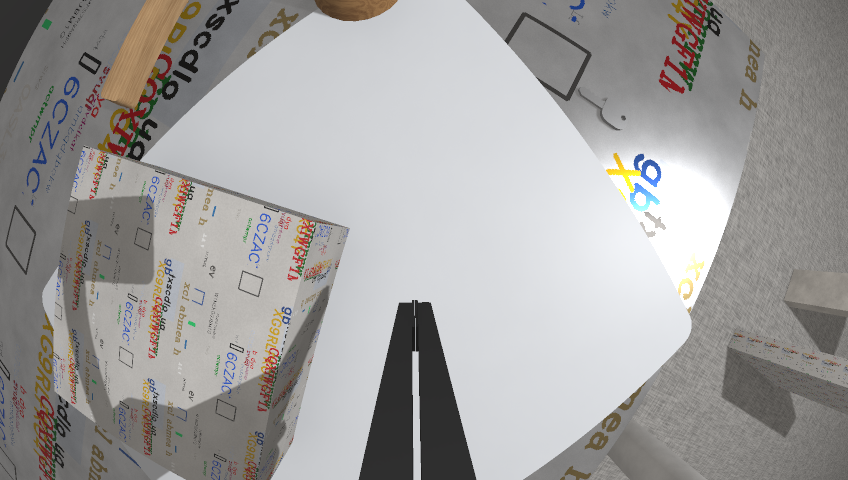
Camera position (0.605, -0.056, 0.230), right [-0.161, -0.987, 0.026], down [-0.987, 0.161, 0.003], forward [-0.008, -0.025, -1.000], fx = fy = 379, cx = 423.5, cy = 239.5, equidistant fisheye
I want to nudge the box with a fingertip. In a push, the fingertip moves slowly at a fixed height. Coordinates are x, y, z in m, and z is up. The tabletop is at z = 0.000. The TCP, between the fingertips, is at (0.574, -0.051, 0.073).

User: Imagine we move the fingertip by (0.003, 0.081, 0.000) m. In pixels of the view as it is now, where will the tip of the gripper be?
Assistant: (238, 329)

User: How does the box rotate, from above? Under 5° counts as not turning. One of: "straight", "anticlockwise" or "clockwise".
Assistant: straight
